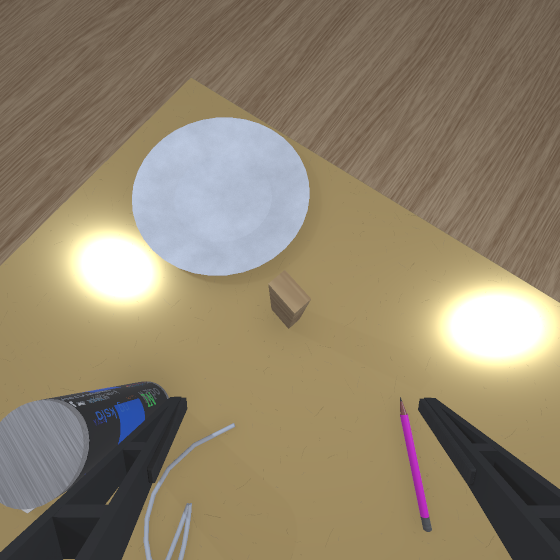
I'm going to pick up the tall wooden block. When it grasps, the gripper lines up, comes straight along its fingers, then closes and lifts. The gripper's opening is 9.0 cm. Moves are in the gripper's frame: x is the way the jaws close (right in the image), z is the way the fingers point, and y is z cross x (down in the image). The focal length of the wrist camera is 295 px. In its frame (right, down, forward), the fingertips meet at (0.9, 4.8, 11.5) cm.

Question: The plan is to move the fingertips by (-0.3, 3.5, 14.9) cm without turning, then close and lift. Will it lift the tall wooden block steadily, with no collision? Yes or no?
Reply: No

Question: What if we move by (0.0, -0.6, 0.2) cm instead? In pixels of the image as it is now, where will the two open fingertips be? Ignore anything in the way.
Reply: (187, 386) and (418, 387)

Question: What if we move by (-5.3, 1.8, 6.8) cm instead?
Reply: (136, 355) and (280, 355)

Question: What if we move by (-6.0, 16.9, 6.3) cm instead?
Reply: (149, 540) and (270, 540)

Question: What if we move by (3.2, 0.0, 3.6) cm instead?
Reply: (272, 355) and (449, 356)
